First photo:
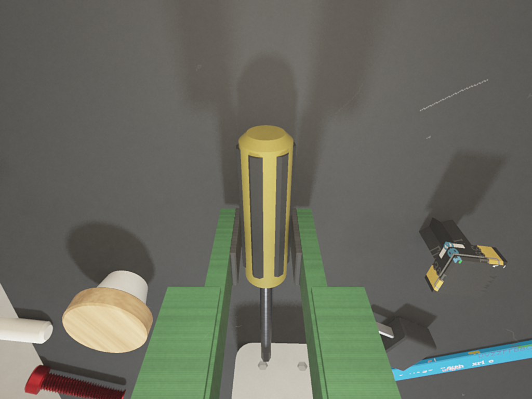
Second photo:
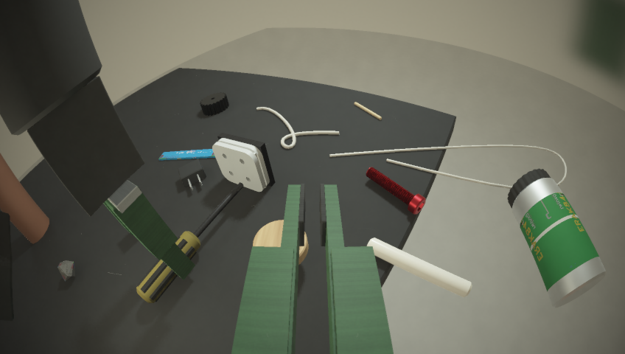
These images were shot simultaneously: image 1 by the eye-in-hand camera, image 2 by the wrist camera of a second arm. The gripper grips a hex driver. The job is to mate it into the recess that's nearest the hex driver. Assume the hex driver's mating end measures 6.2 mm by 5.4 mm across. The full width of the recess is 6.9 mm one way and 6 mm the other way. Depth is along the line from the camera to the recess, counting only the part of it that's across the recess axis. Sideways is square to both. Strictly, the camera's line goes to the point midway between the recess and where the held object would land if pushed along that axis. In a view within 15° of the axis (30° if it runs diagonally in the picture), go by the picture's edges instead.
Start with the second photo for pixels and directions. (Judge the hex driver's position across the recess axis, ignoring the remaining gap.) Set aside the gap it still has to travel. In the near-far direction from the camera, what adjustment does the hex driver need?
Move it nearer the camera.

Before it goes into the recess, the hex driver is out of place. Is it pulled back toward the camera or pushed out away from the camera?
Pushed out

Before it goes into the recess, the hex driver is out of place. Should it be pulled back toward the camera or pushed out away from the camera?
Pulled back

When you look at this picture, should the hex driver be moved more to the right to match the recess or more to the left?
right

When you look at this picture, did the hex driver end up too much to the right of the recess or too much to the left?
left

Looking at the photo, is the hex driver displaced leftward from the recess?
Yes
